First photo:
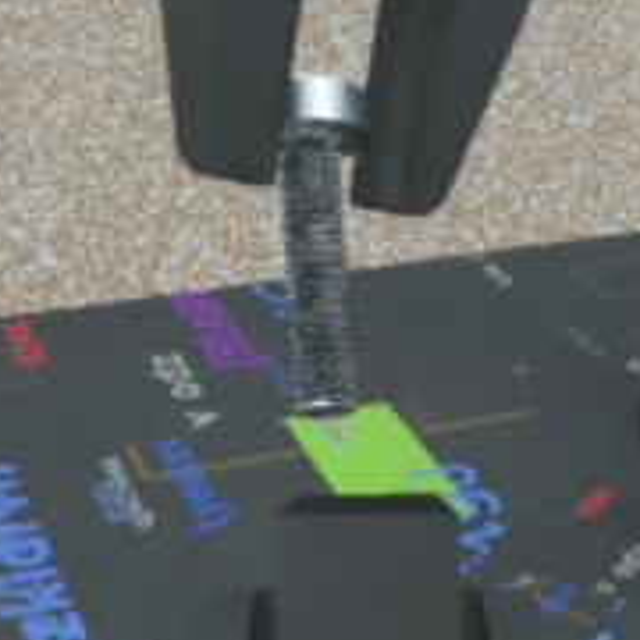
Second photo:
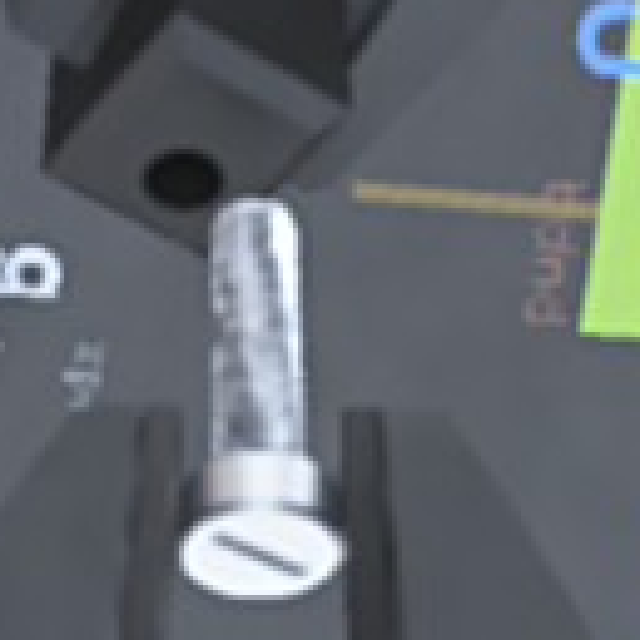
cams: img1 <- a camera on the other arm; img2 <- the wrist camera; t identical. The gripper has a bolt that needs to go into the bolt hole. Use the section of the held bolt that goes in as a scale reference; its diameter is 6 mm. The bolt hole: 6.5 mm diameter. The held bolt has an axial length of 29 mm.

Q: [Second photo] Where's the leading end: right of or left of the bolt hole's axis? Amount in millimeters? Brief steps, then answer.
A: Leading end at [255, 226], bolt hole at [183, 180]
Gap along the axis ≈ 7.7 mm
Pushed straight in, it lands at [254, 157]
Its miss has a component of 70.5 px right
Scale that way ≈ 12.98 px/mm
Offset = 70.5 / 12.98 = 5.4 mm
=> 5.4 mm right
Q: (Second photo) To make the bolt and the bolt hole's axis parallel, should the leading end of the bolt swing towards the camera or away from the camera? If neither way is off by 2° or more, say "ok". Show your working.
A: If it were straight, the bolt would be seen about 43° from end-on
It's seen about 48° from end-on
Its tail end leans 48 - 43 = 5° away from the camera, so its leading end points towards the camera
=> Away
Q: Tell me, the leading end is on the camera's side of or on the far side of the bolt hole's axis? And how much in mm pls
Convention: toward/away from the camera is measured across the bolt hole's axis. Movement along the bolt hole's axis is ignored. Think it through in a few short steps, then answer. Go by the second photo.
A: The second photo: leading end at [255, 226], bolt hole at [183, 180]
The first photo: leading end at [325, 412], bolt hole at [360, 501]
Let g be the gap along the axis, d the offset away from the second photo's camera, and s the offset to the right in the second photo
s ≈ 5.4 mm
In the second photo it looks 3.2 mm out along the axis: 0.66 g + 0.75 d - 0.02 s = 3.2
In the first photo it looks 8.1 mm out along the axis: 1.0 g - 0.06 d + 0.04 s = 8.1
Solving: g = 7.7 mm, d = -2.4 mm
=> 2.4 mm to the camera's side
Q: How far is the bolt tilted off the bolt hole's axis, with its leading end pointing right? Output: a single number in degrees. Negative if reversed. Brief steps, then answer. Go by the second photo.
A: Leading end at [255, 226]
20 mm back along its center line: [258, 442]
If it were straight, that would be at [256, 426]
The difference has a component of 1.8 px right
At about 14.55 px/mm, that's 1.8 / 14.55 = 0.1 mm
Its tail end leans asin(0.1 / 20) = 0° that way
=> 0
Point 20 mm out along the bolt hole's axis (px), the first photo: [357, 289]
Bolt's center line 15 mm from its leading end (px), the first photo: [315, 250]
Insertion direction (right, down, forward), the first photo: [0.01, 1.00, 0.02]
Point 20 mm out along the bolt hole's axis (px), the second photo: [179, 368]
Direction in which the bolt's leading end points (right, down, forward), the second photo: [-0.01, -0.82, 0.58]
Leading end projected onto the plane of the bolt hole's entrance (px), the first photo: [326, 498]
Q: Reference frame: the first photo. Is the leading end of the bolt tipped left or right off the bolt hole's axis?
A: Right
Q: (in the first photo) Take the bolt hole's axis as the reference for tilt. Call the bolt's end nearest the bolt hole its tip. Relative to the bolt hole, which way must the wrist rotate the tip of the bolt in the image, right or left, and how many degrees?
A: Left, 3 degrees
